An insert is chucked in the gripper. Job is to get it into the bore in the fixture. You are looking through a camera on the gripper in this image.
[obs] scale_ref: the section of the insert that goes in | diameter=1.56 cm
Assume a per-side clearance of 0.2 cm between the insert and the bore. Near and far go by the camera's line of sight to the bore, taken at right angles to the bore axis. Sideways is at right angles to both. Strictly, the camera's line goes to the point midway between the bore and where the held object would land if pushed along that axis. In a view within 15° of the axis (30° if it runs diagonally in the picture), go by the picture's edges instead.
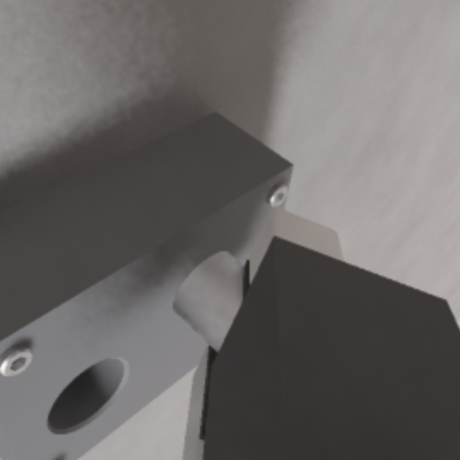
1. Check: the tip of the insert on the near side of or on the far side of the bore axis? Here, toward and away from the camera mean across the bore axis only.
Near side
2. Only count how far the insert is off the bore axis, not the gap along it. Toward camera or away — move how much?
17.7 mm away from the camera.
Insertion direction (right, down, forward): [-0.75, -0.59, 0.31]
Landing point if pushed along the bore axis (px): (168, 255)
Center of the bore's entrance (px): (90, 396)
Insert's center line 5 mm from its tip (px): (220, 299)
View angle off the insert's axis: 69°
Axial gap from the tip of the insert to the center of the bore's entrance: 9.6 mm
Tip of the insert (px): (202, 282)
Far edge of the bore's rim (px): (108, 405)
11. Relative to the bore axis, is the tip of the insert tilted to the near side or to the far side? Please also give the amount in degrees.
6° to the near side
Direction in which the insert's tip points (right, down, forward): [-0.73, -0.65, 0.21]
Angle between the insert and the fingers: 54°
